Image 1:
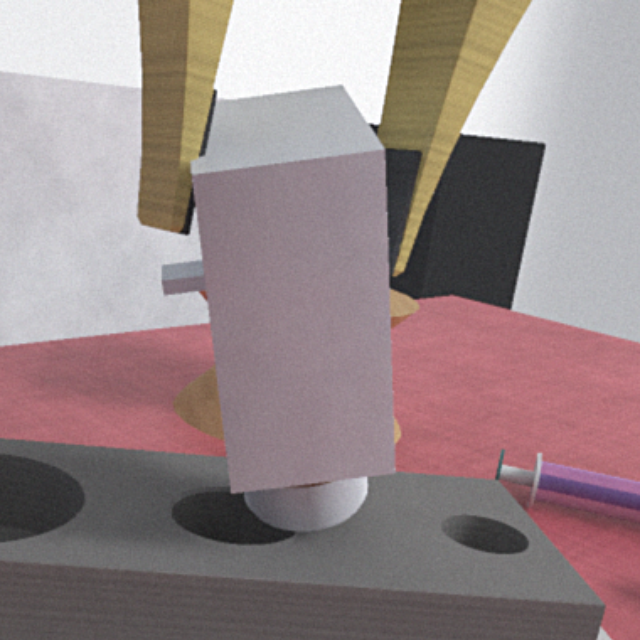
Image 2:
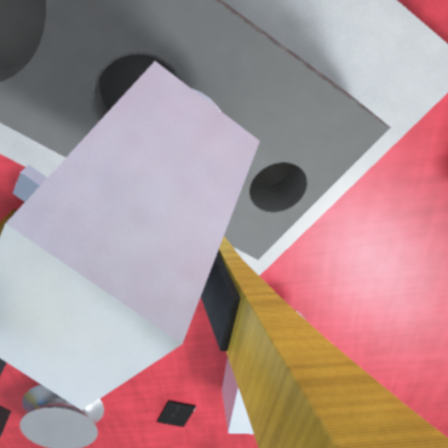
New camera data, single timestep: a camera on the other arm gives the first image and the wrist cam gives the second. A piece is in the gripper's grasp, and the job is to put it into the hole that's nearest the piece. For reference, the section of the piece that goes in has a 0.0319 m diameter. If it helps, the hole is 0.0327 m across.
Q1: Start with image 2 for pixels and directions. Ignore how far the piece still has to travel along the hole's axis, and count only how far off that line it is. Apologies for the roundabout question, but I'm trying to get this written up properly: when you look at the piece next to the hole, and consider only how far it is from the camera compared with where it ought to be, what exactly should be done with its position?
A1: Move it closer to the camera

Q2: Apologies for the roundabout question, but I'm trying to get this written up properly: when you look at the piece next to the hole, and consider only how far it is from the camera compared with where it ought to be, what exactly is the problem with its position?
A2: It's too far from the camera

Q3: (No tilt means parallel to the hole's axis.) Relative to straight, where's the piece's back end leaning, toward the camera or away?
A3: It's leaning away from the camera.

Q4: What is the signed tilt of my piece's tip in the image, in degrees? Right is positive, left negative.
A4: 20°

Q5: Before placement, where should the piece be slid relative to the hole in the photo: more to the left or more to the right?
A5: It should be slid more to the left.
